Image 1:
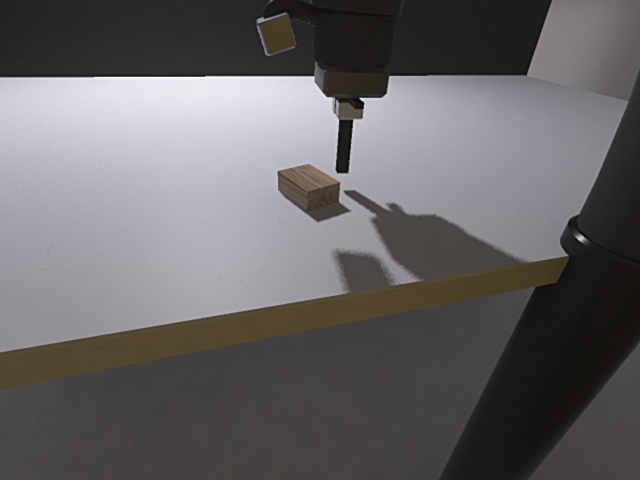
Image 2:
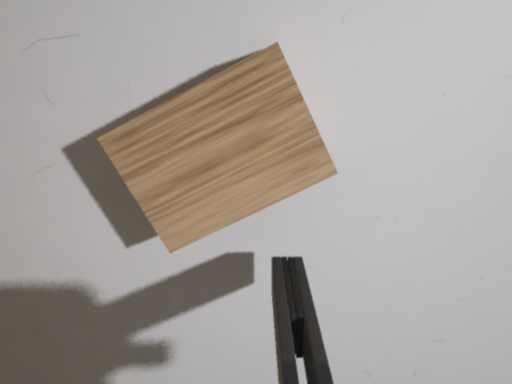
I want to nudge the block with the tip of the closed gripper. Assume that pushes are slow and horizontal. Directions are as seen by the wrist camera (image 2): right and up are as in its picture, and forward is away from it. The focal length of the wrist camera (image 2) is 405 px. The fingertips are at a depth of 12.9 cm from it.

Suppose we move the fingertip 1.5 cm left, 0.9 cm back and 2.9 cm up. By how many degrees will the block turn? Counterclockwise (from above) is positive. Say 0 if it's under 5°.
0

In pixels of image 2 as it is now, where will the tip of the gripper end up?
(237, 183)

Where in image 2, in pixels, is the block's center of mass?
(222, 148)

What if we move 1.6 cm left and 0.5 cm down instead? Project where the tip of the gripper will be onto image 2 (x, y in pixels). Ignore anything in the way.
(236, 289)
